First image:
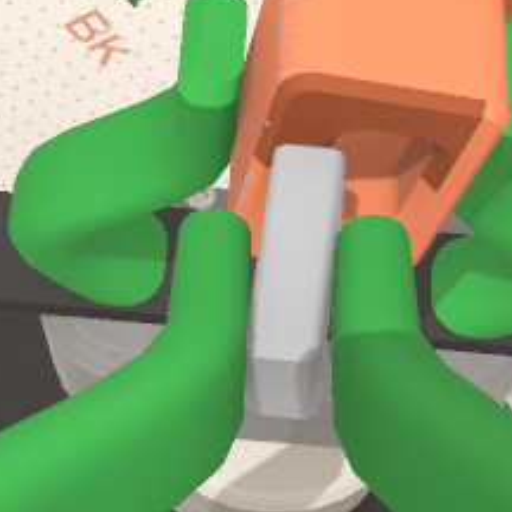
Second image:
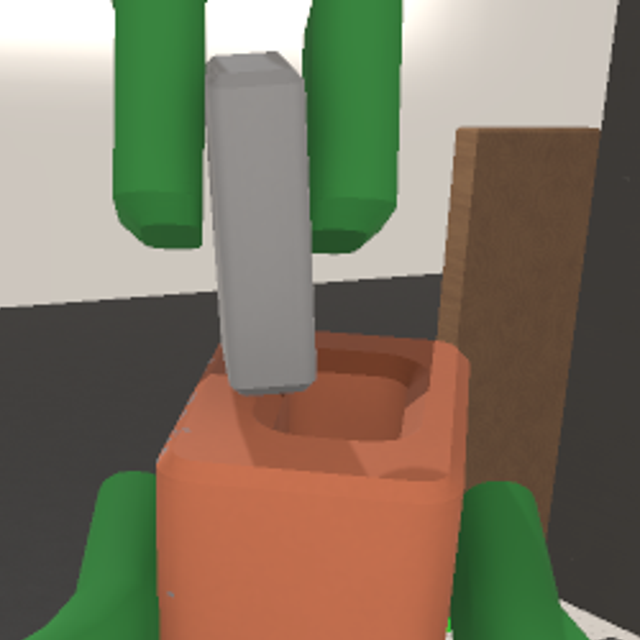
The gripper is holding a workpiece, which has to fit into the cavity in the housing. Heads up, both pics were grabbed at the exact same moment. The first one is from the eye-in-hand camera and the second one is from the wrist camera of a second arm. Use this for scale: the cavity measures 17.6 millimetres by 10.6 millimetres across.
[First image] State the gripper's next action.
Tilt the workpiece's back end 5 degrees right and 3 degrees away from the camera, pivoting on its tip. Twist it 13 degrees clockwise, as seen from its back end. Move the workpiece 6.3 mm right and 2.8 mm away from the camera. Then slide it straight in.
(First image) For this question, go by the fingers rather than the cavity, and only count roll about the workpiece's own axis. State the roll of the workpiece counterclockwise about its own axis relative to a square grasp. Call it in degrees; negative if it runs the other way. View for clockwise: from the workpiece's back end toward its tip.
3
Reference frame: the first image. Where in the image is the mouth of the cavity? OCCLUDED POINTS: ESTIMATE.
(368, 190)
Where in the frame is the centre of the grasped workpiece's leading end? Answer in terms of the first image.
(310, 181)
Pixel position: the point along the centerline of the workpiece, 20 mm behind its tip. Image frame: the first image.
(286, 345)
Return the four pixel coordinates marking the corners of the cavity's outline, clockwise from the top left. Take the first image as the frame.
(342, 136), (443, 151), (392, 238), (302, 225)
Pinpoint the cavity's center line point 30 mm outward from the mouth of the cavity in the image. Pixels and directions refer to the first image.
(366, 448)
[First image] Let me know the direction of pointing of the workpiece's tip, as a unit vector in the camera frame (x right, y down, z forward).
[0.14, -0.88, 0.46]
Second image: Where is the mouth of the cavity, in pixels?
(343, 391)
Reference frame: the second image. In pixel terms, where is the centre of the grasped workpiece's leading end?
(267, 370)
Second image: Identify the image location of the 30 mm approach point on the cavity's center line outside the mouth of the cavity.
(369, 8)
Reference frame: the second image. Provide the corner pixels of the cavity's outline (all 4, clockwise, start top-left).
(295, 352), (411, 361), (399, 436), (267, 424)
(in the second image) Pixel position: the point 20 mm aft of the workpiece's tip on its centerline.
(253, 127)
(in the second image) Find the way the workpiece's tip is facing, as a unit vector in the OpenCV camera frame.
[0.06, 0.88, 0.48]
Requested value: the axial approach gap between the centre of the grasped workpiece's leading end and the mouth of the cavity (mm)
0.8 mm
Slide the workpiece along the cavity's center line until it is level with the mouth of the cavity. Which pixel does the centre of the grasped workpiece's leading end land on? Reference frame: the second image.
(267, 379)
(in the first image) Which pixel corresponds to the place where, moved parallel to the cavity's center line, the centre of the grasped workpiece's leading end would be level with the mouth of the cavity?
(310, 175)
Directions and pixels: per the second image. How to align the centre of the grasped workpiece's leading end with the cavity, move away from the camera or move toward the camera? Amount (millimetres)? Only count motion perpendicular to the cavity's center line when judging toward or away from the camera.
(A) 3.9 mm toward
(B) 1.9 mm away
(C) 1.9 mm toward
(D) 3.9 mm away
C
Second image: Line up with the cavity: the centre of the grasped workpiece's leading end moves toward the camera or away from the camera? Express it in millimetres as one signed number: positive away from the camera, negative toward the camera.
-1.9
